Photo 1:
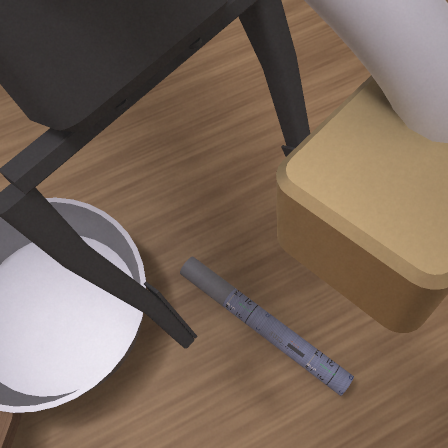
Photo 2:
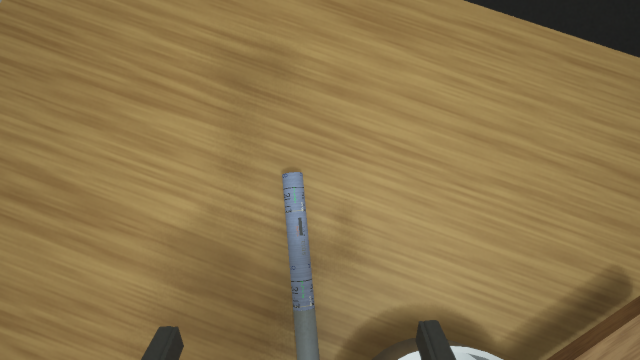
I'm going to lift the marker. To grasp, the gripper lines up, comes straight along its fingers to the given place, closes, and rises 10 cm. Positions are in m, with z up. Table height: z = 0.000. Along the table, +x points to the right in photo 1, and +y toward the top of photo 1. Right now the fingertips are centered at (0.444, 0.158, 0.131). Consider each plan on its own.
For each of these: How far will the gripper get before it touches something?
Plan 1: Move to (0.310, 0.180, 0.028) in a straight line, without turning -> About 0.143 m
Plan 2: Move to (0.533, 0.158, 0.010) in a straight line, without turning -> About 0.140 m
